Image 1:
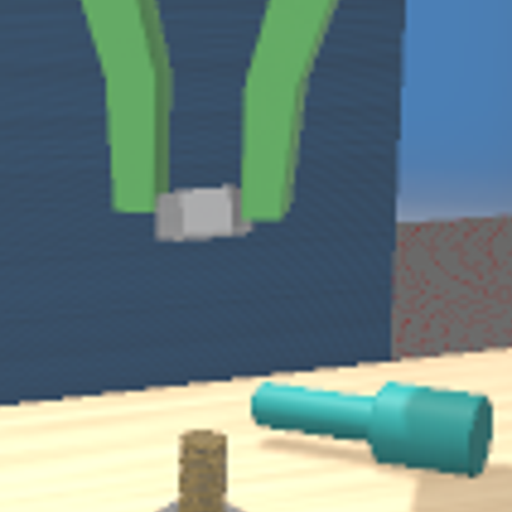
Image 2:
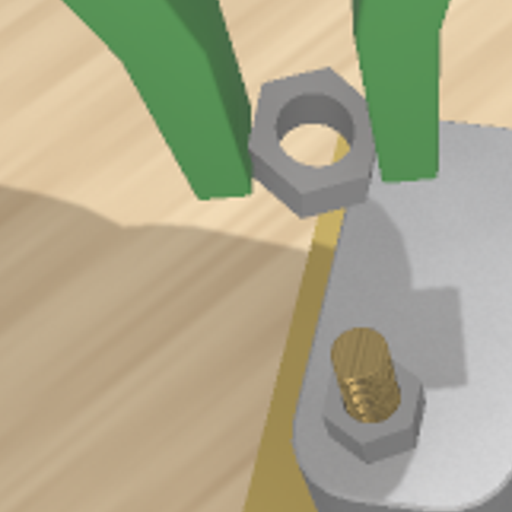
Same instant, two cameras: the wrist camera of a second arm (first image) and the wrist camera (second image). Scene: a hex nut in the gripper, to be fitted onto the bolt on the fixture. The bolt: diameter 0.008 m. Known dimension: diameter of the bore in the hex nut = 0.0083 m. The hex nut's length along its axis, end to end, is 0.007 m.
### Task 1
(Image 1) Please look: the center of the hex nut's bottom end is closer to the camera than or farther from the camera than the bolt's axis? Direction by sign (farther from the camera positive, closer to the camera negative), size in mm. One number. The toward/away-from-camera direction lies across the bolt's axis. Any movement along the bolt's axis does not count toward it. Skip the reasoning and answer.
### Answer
-4.7
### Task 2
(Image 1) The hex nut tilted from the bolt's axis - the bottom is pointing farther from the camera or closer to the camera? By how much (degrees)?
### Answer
closer, 14.2°
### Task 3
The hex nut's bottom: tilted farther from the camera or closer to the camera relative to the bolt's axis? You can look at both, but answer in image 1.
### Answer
closer
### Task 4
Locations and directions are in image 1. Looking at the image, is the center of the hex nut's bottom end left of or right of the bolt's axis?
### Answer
left
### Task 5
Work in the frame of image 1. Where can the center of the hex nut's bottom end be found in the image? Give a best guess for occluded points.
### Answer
[205, 235]
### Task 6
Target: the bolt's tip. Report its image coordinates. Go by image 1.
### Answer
[203, 436]
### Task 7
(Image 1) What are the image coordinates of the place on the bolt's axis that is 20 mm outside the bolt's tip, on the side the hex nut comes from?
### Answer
[208, 313]
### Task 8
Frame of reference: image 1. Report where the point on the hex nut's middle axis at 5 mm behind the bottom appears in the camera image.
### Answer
[202, 203]
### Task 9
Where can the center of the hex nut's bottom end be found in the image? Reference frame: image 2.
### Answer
[314, 158]
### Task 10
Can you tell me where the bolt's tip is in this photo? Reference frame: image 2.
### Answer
[359, 351]
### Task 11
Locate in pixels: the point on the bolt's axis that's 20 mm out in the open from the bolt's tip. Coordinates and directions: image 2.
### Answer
[336, 264]
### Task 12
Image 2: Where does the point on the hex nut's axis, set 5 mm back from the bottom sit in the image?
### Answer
[315, 137]
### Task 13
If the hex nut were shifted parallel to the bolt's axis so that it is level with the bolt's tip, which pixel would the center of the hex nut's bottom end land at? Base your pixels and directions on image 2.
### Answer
[357, 320]
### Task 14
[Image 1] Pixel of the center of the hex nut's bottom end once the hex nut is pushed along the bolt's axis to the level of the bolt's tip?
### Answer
[198, 445]
